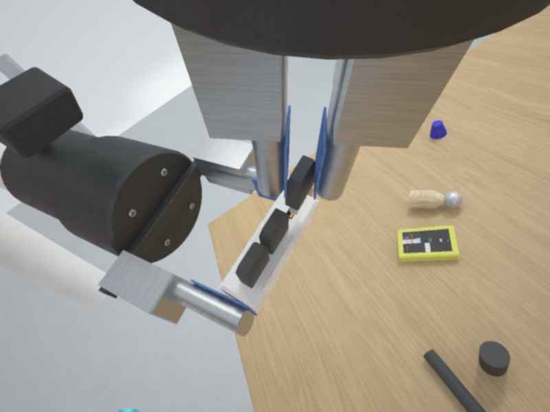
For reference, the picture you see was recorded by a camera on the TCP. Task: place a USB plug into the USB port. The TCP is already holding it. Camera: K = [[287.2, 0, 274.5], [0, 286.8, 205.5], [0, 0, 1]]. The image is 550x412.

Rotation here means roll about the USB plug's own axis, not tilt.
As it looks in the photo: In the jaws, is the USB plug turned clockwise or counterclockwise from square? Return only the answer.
Clockwise

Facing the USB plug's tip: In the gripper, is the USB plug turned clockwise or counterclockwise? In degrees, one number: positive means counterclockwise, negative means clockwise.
24.3

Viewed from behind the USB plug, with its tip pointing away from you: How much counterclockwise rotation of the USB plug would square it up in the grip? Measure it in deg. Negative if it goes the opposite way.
24.3
